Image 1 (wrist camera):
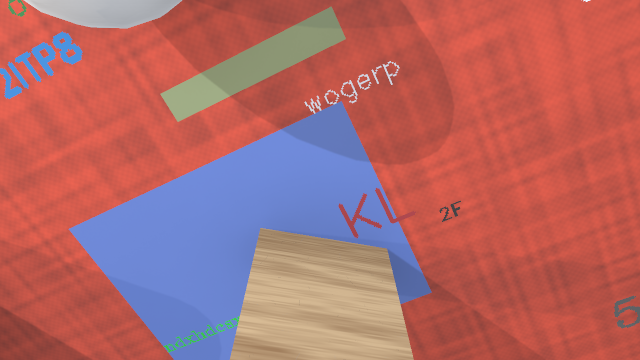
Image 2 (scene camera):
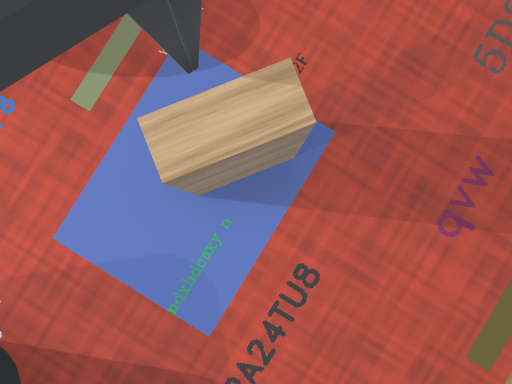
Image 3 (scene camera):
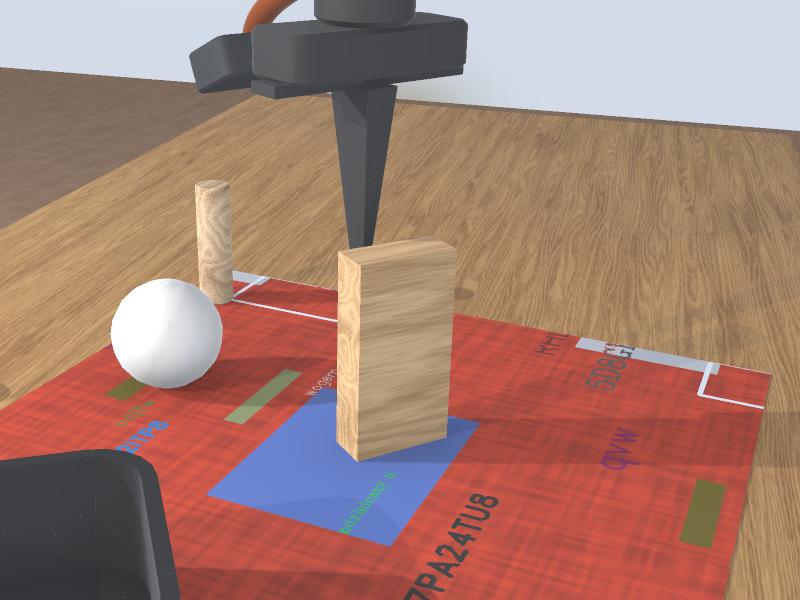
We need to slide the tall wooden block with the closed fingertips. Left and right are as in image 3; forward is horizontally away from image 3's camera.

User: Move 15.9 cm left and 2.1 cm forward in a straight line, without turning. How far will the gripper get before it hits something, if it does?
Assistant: All the way
